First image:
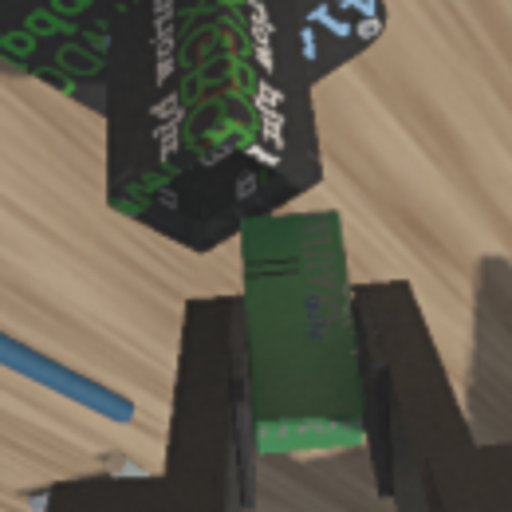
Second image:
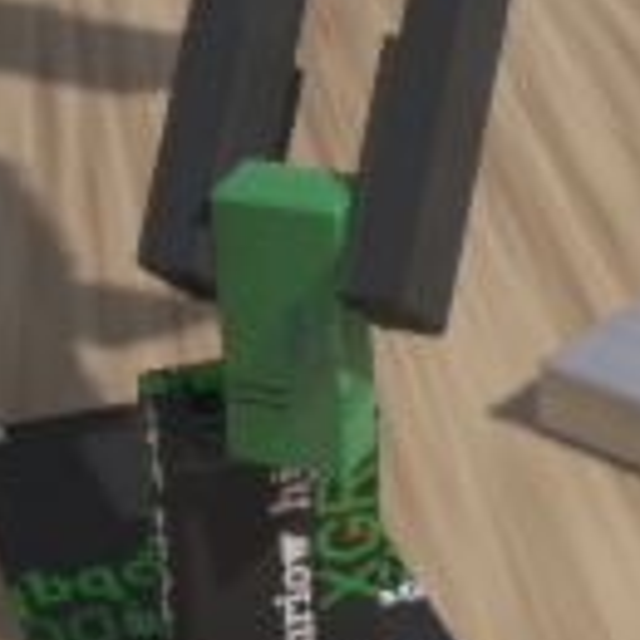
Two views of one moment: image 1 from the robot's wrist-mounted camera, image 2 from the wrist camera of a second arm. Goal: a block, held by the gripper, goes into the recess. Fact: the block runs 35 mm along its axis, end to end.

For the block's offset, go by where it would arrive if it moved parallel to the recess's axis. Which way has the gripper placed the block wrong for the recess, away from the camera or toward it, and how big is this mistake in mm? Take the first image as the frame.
Away from the camera, 11.2 mm.
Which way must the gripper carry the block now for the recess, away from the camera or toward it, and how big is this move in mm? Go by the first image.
Toward the camera, 11.2 mm.
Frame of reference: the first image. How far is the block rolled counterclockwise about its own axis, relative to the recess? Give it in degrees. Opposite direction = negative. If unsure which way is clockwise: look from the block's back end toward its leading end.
-39.6
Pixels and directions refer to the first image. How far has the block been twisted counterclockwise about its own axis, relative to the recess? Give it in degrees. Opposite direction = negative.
-39.6
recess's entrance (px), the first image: [214, 191]
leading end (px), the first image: [290, 229]
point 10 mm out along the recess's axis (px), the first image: [218, 246]
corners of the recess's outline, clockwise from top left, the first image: [148, 201], [228, 148], [281, 180], [201, 230]
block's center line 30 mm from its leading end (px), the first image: [306, 403]
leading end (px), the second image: [303, 450]
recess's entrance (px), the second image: [256, 393]
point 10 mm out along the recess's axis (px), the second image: [253, 323]
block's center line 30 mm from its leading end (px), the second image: [291, 225]
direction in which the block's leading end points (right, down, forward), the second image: [0.02, 0.85, 0.53]
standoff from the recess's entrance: 0.3 mm
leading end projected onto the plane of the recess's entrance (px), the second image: [303, 452]
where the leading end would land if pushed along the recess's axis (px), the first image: [290, 227]
